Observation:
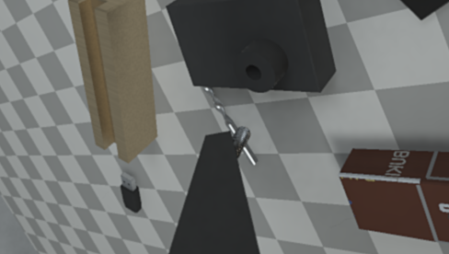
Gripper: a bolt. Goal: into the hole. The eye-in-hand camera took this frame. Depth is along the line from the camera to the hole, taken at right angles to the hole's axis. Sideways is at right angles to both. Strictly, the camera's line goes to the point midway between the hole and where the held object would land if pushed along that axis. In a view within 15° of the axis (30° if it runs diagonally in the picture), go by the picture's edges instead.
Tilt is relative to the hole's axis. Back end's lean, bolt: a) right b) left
a
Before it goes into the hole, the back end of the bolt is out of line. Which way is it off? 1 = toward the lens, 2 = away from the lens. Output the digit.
1
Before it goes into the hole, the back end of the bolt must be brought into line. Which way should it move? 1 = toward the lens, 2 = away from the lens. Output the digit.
2
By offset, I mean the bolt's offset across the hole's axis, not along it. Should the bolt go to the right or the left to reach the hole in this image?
The left
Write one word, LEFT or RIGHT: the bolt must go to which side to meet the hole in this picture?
LEFT
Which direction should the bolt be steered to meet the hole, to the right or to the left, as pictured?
It should be steered to the left.
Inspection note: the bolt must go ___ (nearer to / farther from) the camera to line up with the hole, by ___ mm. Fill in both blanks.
Nearer to, 4.6 mm
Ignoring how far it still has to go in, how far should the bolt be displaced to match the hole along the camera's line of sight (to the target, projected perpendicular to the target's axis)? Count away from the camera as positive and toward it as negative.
-4.6 mm
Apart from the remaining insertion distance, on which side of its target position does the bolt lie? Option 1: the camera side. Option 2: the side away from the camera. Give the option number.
2
